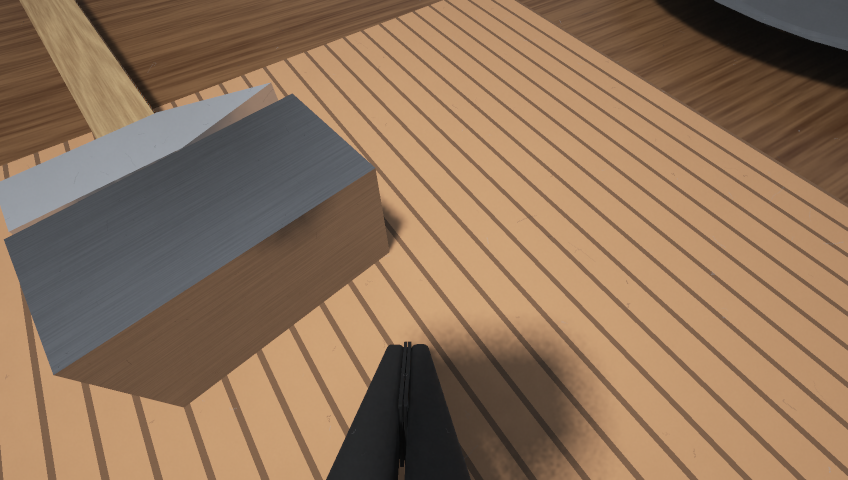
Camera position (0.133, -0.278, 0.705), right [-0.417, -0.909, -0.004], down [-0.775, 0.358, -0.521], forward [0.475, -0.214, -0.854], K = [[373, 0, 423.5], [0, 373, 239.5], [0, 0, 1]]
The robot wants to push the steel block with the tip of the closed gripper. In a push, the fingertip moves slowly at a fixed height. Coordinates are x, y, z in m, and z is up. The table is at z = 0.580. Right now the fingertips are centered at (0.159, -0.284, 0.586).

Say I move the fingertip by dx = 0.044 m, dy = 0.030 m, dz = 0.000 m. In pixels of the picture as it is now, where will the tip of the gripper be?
(280, 285)

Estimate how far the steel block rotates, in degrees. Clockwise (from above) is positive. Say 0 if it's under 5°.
0

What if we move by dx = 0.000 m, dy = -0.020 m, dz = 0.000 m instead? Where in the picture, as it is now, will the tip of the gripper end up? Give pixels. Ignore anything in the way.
(466, 339)

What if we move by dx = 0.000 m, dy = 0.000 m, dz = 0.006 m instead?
(407, 361)

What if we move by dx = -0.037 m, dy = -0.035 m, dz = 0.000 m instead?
(572, 435)
